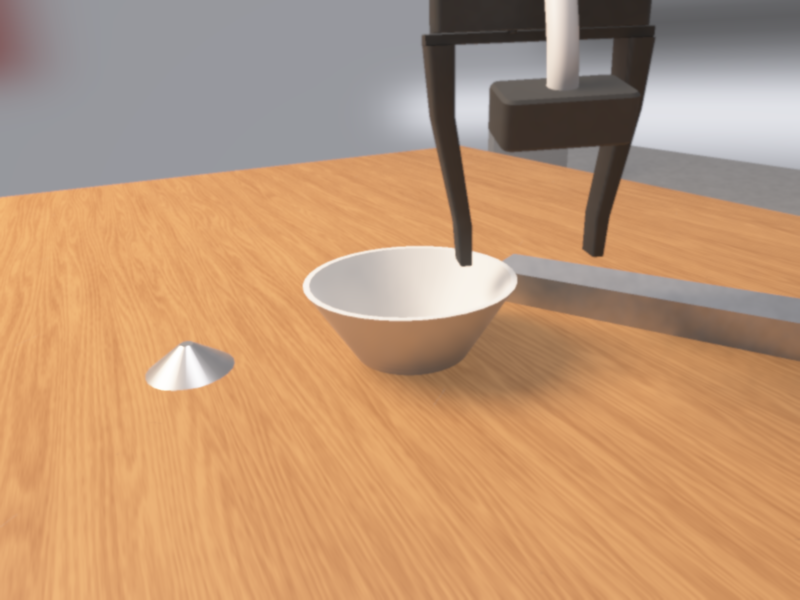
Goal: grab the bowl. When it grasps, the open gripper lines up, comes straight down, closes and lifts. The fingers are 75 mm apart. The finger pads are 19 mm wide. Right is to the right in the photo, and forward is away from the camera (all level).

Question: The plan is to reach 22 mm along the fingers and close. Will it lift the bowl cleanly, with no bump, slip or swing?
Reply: No
